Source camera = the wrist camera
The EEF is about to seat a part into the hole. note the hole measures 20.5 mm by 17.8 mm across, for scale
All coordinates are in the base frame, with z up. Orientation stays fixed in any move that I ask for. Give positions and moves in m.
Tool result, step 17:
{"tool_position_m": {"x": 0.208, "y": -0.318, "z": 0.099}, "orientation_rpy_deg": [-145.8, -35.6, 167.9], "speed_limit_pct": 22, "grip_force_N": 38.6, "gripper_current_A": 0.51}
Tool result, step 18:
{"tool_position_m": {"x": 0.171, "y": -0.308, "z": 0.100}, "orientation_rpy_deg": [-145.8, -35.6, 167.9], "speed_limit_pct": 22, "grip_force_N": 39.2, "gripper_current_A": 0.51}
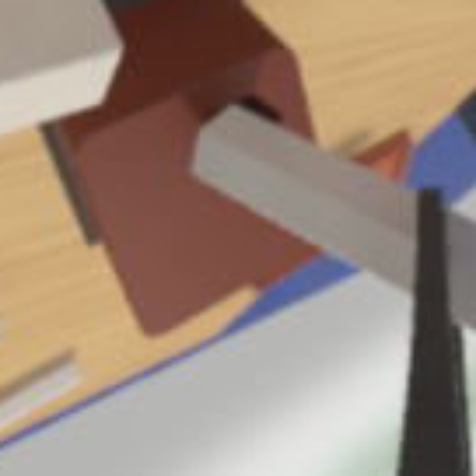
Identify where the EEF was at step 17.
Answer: {"x": 0.208, "y": -0.318, "z": 0.099}
